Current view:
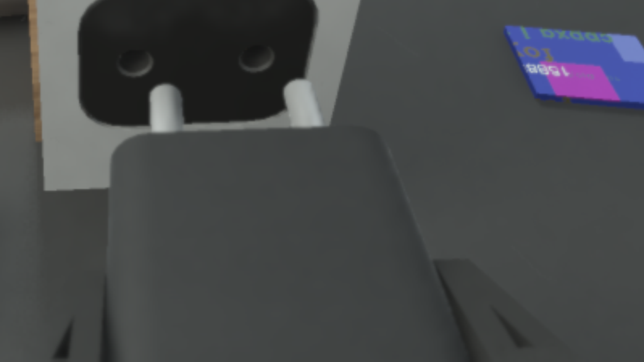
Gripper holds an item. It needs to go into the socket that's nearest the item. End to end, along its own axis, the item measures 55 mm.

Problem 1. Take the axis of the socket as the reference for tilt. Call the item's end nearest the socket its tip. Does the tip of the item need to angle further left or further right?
Further left
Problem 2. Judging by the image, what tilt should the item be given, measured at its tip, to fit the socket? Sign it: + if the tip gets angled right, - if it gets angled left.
-4°
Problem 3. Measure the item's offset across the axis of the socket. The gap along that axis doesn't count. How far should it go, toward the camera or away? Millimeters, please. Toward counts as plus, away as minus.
-1 mm
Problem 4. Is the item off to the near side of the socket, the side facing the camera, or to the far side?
near
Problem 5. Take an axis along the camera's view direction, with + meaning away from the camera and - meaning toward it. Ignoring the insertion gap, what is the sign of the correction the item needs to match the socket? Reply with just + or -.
+
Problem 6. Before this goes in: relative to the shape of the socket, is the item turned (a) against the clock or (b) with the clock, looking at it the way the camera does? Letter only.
a
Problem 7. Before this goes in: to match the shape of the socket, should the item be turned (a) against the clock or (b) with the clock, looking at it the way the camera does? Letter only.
b
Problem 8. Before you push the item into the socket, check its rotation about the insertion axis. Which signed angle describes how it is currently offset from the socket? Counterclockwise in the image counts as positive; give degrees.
+5°
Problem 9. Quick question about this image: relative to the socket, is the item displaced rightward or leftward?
It's displaced rightward.
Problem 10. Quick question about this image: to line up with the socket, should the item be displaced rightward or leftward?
It should be displaced leftward.
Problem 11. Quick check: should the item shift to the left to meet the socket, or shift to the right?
It should shift to the left.
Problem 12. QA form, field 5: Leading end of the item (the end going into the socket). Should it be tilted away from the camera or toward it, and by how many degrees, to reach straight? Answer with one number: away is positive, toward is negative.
-4°
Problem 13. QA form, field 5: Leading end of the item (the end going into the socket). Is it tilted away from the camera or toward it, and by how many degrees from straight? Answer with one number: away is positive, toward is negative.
4°
